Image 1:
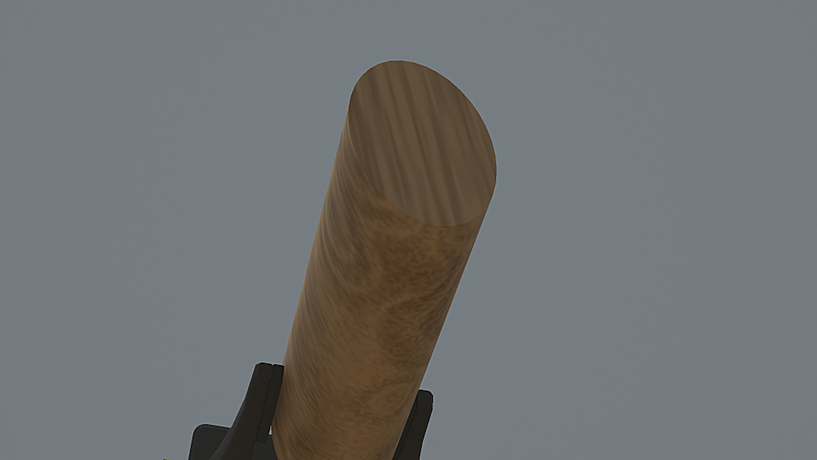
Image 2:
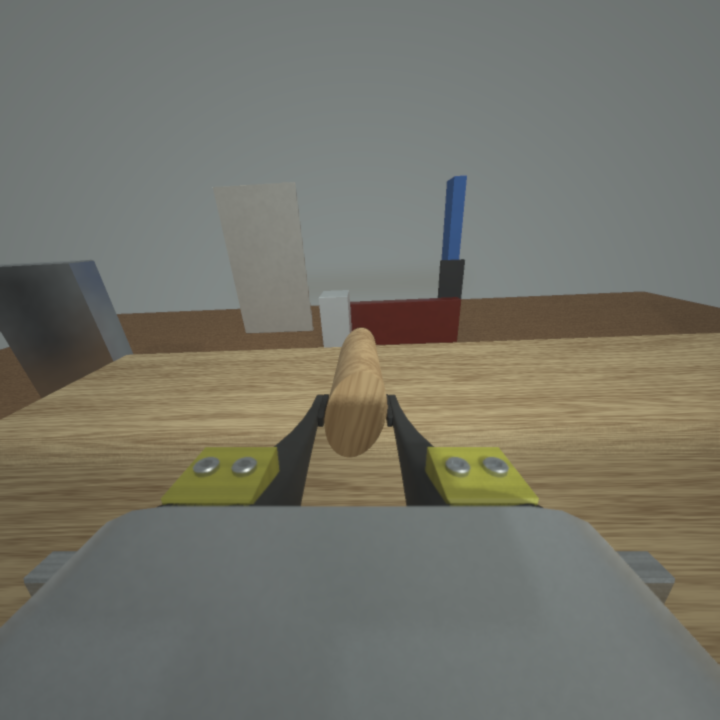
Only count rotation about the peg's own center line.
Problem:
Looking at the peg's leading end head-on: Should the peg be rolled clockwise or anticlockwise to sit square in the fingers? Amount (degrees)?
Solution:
clockwise, 13°
